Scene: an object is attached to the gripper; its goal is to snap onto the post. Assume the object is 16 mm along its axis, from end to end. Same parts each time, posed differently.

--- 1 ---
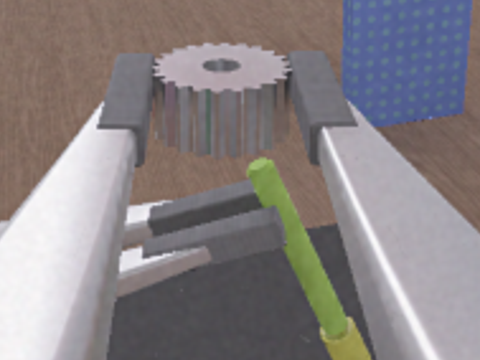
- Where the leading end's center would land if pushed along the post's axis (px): x=271, y=228

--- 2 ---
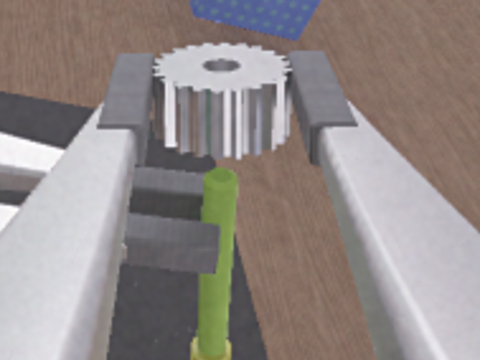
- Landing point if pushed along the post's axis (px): x=219, y=162
